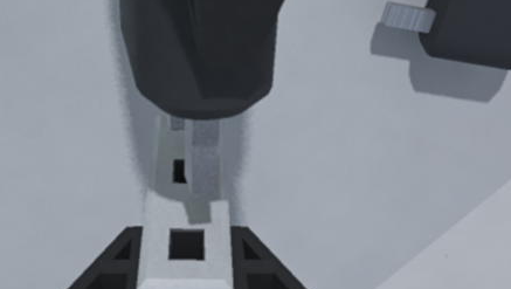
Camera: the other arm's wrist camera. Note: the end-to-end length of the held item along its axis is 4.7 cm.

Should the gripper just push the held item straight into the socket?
No. Swing the held item's back end 3° toward the viewer, pivoting on its leading end. Turn it 10° clockwise, as seen from its back end. Then slide it straight in.
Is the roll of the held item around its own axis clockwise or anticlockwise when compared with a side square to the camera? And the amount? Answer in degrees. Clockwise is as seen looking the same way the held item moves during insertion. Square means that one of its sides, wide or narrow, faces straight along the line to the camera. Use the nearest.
anticlockwise, 10°
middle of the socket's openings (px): (187, 205)
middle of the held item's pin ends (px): (188, 152)
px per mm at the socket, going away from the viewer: 3.3
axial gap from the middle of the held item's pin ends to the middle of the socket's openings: 11.5 mm
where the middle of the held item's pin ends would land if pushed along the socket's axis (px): (188, 206)
